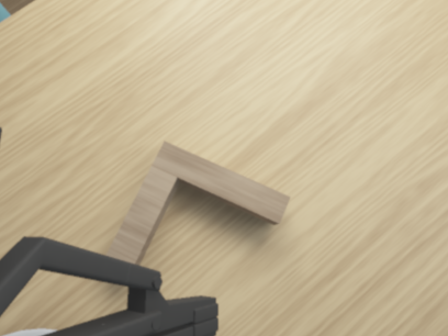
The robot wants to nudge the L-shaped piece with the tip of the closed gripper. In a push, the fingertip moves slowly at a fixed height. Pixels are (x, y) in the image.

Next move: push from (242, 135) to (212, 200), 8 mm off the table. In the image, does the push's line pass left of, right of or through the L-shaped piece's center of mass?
Right of it

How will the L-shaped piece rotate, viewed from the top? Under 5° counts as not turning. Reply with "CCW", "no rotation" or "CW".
CW
